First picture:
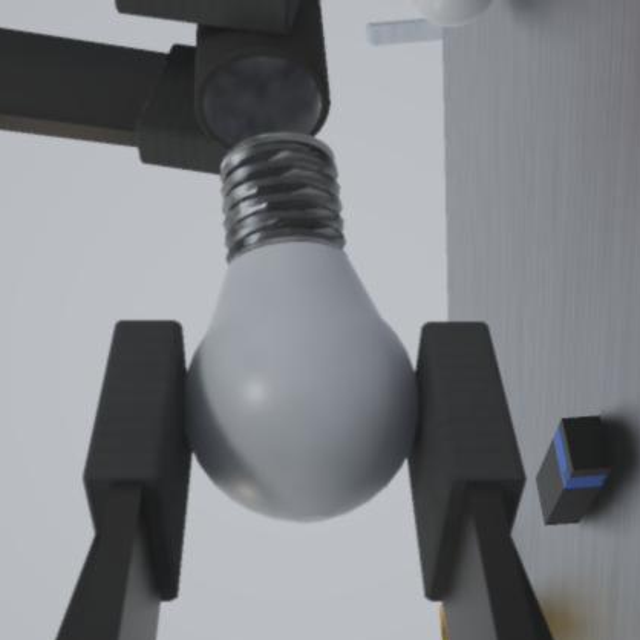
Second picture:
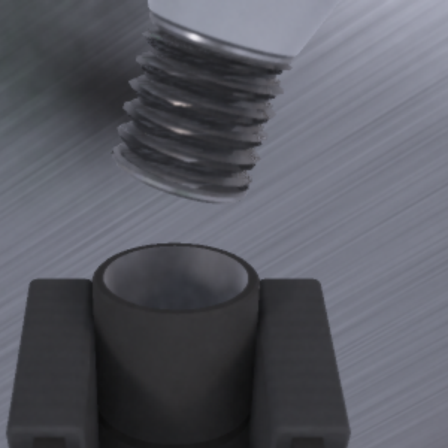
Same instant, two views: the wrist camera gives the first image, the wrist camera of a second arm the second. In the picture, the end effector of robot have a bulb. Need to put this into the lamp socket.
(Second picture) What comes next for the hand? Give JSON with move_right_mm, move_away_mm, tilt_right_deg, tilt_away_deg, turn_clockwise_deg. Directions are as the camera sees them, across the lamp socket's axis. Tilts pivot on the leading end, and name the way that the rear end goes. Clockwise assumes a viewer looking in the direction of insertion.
{"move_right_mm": -0.2, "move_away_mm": -1.9, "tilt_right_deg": -16, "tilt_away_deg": -4, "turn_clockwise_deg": 0}
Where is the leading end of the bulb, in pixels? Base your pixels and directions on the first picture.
(277, 162)
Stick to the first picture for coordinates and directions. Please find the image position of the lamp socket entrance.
(262, 106)
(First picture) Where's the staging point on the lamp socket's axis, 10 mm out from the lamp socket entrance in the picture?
(264, 152)
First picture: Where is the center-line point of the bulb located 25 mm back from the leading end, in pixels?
(293, 324)
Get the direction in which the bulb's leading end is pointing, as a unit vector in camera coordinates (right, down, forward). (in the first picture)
[-0.09, -0.94, 0.33]
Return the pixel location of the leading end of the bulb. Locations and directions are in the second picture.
(178, 176)
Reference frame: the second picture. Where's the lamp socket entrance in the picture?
(175, 275)
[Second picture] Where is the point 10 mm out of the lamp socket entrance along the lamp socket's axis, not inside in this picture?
(176, 198)
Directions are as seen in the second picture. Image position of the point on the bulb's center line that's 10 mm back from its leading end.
(204, 93)
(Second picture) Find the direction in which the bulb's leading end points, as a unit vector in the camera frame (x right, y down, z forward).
[-0.28, 0.85, 0.45]
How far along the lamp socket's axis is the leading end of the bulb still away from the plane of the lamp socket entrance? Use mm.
11.9 mm
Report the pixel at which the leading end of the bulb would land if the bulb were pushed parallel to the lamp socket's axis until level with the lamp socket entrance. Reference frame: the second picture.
(177, 269)
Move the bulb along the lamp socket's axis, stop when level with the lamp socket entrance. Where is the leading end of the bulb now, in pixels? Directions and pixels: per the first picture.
(275, 107)
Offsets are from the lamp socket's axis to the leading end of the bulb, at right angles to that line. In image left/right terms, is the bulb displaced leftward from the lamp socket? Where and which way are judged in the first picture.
No
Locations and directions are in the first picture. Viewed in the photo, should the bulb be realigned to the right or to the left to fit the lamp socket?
Left
